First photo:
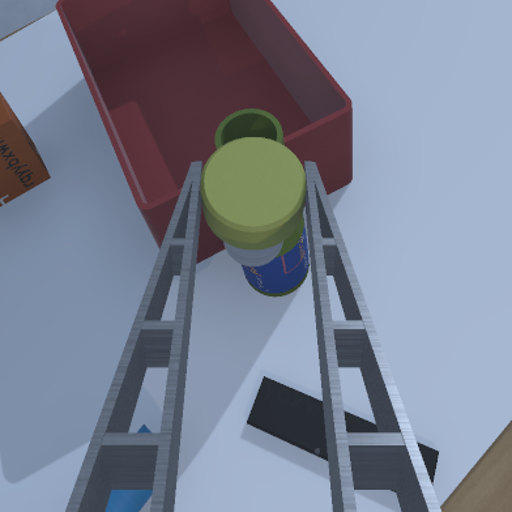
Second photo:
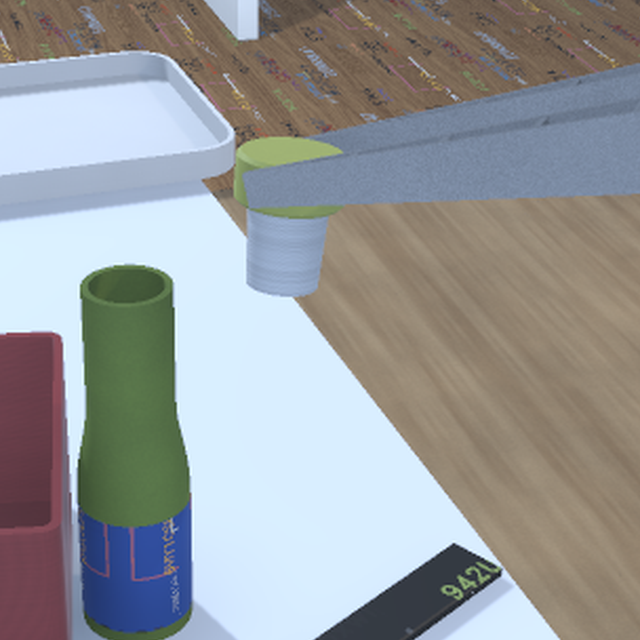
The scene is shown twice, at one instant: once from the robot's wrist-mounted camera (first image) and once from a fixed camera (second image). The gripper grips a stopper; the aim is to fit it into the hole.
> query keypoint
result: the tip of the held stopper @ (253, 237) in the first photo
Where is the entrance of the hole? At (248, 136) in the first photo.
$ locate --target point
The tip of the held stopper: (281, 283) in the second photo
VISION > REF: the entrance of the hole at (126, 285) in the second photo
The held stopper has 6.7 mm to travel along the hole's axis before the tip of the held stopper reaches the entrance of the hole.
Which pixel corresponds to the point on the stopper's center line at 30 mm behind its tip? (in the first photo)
(253, 185)

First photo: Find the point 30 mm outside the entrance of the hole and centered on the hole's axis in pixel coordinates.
(236, 78)

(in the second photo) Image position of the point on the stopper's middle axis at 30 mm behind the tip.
(292, 162)

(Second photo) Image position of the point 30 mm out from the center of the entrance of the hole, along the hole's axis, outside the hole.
(123, 173)

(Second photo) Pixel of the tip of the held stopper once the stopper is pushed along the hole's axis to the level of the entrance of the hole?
(281, 308)

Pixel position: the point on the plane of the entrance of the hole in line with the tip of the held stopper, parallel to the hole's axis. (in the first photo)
(256, 247)

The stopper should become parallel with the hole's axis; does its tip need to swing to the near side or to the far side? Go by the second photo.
far side

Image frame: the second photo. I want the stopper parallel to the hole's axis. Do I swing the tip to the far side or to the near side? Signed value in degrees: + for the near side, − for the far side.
-6

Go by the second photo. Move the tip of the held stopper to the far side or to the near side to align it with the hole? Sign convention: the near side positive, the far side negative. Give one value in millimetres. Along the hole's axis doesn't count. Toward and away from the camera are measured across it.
-12.9

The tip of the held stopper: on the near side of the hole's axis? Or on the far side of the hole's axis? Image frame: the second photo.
near side

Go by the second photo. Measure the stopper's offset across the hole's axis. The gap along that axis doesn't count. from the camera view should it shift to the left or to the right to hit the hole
to the left
